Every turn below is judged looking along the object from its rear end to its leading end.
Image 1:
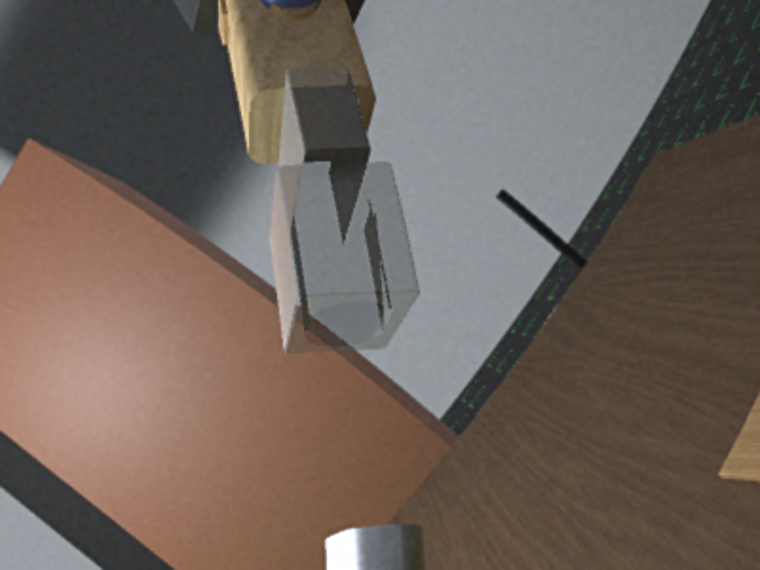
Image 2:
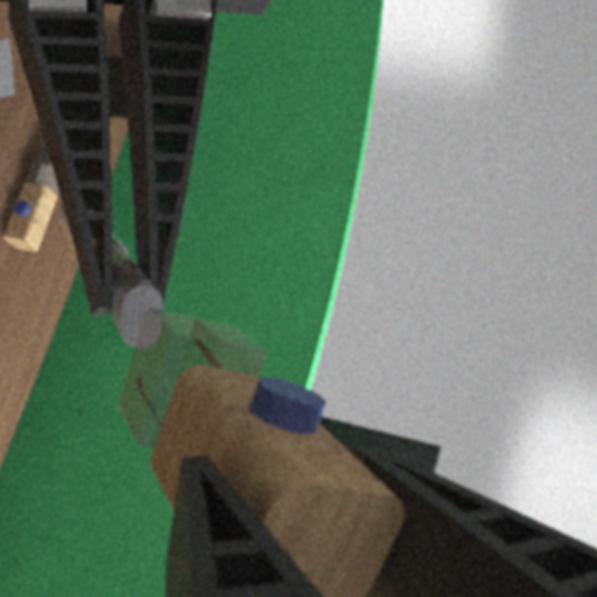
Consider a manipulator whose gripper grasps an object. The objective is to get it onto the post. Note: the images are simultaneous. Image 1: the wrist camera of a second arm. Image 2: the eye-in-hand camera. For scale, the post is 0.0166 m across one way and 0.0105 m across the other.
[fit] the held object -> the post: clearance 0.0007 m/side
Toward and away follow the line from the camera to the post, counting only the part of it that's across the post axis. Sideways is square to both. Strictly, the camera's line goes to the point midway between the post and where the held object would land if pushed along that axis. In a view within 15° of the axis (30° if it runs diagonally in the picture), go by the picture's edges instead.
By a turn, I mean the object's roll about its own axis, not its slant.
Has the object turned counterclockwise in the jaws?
no
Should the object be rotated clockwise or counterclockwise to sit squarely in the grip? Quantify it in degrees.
12.3 deg counterclockwise
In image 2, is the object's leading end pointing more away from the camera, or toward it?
away
